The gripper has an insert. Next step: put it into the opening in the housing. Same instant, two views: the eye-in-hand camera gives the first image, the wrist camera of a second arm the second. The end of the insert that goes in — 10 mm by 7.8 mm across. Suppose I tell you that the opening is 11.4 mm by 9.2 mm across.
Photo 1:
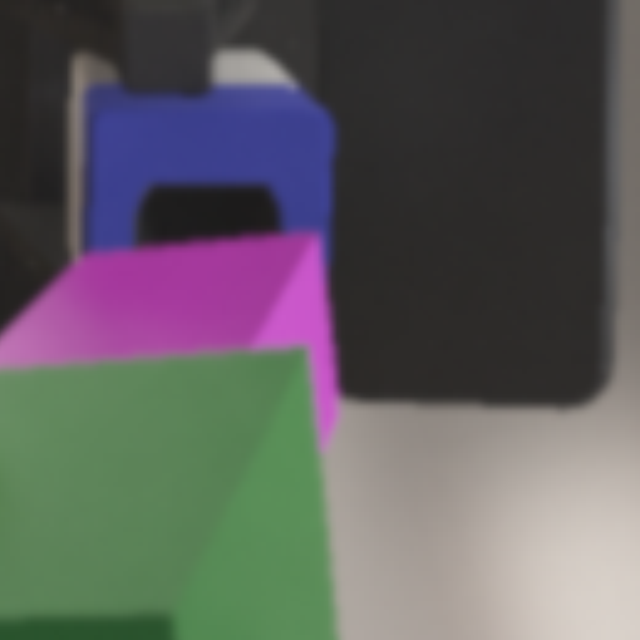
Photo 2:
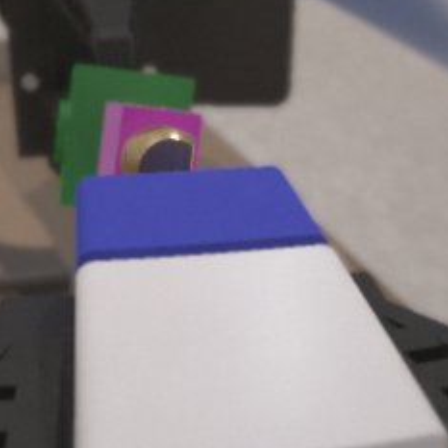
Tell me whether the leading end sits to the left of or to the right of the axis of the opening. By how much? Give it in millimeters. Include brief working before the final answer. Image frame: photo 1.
Leading end at (248, 277), opening at (208, 231)
Gap along the axis ≈ 20.4 mm
Pushed straight in, it lands at (217, 213)
Its miss has a component of 7.5 px to the right
Scale that way ≈ 12.9 px/mm
Offset = 7.5 / 12.9 = 0.6 mm
So: right, 0.6 mm
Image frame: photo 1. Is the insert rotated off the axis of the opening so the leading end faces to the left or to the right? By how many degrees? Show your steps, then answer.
Leading end at (248, 277)
50 mm back along its center line: (39, 586)
If it were straight, that would be at (386, 563)
The difference has a component of 336.9 px to the left
At about 23.61 px/mm, that's 336.9 / 23.61 = 14.3 mm
Its tail end leans asin(14.3 / 50) = 17° that way, so its leading end points to the right
So: right, 17 degrees
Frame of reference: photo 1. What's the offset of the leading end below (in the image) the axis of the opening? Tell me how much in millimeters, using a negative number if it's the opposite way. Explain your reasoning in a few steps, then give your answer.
Leading end at (248, 277), opening at (208, 231)
Gap along the axis ≈ 20.4 mm
Pushed straight in, it lands at (217, 213)
Its miss has a component of 18.0 px toward the top of the picture
Scale that way ≈ 12.93 px/mm
Offset = 18.0 / 12.93 = 1.4 mm
So: -1.4
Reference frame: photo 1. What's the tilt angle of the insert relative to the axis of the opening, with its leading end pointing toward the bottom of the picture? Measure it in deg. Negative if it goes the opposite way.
-3
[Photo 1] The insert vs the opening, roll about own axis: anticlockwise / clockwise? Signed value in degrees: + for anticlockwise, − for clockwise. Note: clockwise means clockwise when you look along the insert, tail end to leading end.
10
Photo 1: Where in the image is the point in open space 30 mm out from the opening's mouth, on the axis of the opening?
(256, 335)
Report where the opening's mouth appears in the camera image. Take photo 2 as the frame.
(181, 261)
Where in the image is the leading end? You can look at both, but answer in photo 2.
(171, 171)
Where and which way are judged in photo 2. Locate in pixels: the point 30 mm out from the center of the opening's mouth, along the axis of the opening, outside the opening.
(152, 148)
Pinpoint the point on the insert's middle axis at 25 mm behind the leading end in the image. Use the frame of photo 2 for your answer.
(146, 154)
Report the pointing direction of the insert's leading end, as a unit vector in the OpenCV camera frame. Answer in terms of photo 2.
[0.04, -0.01, -1.00]
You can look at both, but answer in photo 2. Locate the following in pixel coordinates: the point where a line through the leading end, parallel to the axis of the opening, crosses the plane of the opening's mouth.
(196, 254)
